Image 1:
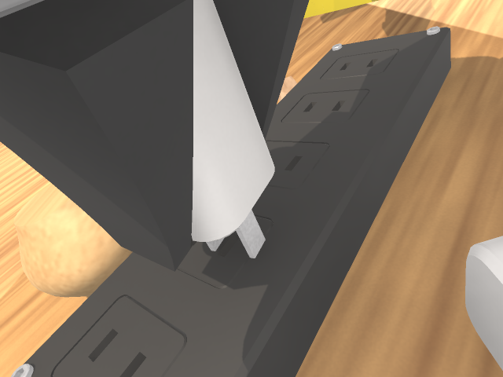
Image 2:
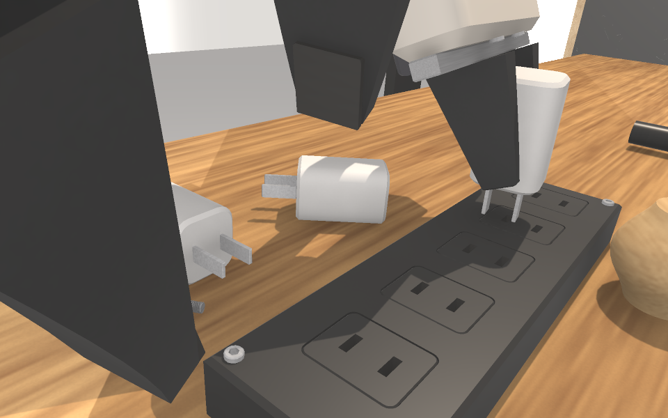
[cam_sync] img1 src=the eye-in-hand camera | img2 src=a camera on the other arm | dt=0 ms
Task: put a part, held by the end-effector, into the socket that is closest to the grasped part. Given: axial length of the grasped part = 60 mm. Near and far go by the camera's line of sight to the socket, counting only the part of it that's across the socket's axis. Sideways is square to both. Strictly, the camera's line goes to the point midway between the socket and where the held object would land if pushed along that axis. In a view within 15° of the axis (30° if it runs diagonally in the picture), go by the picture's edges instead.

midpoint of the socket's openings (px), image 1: [213, 239]
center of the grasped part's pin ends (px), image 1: [238, 246]
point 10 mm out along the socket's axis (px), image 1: [197, 215]
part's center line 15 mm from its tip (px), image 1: [215, 204]
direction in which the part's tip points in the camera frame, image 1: [0.34, 0.77, 0.55]
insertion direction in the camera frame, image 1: [0.36, 0.74, 0.56]
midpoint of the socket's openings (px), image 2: [521, 223]
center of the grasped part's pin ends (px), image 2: [499, 215]
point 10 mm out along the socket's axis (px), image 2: [527, 201]
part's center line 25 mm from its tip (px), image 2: [511, 161]
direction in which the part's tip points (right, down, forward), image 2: [-0.04, 0.89, 0.45]
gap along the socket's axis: 0.3 mm
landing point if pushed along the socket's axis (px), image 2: [499, 216]
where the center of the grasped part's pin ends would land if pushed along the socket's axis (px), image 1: [238, 246]
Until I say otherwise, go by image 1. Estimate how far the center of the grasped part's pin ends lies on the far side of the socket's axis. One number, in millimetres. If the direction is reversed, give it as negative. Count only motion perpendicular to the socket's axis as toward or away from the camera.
-8.4
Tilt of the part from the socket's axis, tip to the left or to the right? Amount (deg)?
2.0 deg left
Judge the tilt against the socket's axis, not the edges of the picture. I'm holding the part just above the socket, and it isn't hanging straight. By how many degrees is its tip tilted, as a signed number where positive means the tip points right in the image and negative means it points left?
-2.0°
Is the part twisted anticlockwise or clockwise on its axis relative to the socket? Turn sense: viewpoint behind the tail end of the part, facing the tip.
anticlockwise
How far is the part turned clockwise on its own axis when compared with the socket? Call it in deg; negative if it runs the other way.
-8.8
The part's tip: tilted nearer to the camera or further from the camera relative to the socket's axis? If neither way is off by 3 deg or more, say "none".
none
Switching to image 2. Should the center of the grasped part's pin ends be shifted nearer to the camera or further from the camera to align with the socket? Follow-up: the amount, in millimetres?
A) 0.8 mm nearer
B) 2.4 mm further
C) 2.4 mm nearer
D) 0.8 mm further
C
